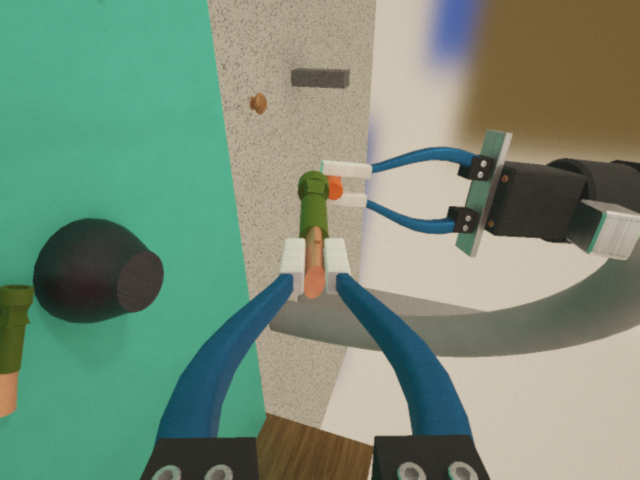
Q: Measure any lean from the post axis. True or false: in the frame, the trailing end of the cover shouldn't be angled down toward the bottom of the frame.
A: True
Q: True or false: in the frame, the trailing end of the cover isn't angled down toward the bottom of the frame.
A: False
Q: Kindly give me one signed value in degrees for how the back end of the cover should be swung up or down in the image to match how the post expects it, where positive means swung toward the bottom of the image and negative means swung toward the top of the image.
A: -13°
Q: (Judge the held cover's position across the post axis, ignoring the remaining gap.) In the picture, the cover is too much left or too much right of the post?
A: Too much left
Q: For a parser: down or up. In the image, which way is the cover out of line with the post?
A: up
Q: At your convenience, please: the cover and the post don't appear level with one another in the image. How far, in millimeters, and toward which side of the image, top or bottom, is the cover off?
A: Toward the top, 5 mm
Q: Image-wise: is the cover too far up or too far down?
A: Too far up
